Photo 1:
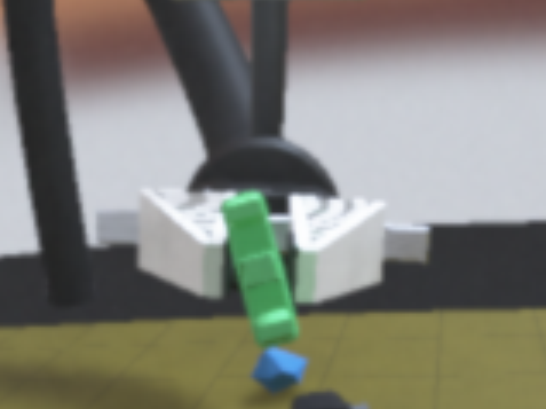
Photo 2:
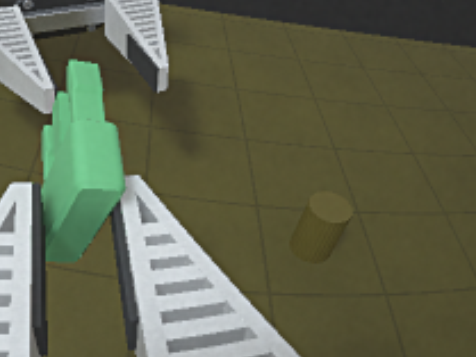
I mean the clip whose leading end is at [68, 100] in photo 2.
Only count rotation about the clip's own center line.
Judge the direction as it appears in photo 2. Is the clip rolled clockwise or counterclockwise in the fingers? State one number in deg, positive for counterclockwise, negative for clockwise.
-18

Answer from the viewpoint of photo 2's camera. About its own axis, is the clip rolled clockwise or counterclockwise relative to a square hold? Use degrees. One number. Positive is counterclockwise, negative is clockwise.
-18

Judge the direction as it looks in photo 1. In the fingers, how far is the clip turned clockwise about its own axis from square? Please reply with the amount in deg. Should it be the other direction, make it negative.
-18

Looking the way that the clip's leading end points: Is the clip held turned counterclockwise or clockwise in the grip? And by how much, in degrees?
clockwise, 18 degrees
